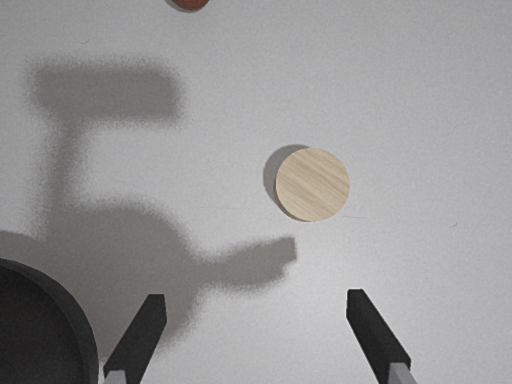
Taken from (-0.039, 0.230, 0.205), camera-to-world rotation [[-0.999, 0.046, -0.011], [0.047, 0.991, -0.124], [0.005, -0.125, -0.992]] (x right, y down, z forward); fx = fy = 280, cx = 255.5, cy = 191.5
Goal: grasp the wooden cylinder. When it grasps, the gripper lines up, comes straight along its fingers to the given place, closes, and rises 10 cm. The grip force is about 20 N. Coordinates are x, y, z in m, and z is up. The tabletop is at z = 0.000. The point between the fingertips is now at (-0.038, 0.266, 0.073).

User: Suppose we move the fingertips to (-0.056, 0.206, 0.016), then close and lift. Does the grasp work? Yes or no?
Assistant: No

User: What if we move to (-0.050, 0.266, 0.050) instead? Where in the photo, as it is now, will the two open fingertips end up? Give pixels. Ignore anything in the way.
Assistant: (202, 294) and (355, 291)

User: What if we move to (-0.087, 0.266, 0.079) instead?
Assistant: (275, 306) and (463, 301)
